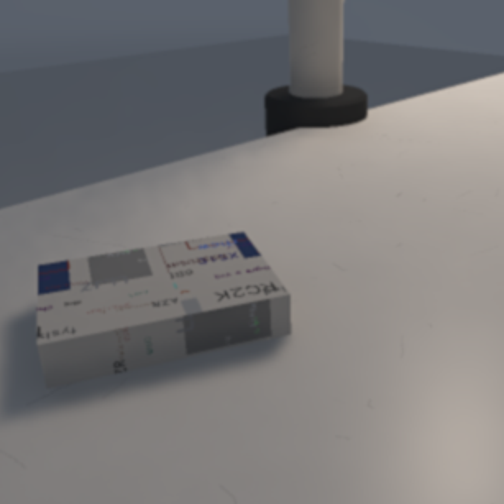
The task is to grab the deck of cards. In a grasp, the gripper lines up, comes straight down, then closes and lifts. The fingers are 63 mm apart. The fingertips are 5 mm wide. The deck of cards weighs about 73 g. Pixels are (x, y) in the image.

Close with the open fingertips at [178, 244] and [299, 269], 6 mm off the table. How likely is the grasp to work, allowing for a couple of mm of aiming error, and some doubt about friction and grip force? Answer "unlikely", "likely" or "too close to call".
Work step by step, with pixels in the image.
Way in: clear.
The fingers overlap it by 11 mm from their tips.
They meet a corner or a slope.
That's too steep for friction to hold.
Answer: unlikely
